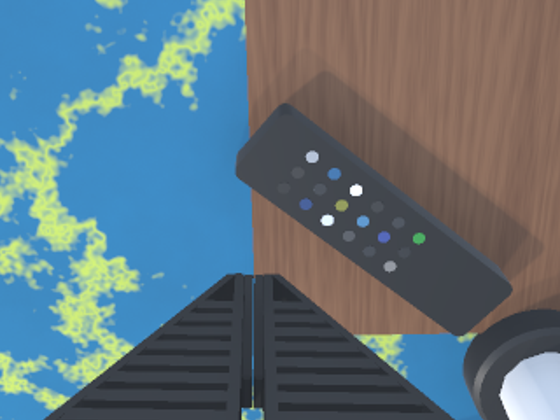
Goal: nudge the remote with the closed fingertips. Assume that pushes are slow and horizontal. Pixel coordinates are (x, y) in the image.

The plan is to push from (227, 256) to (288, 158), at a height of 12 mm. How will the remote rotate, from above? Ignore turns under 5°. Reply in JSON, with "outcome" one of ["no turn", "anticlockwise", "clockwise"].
{"outcome": "clockwise"}
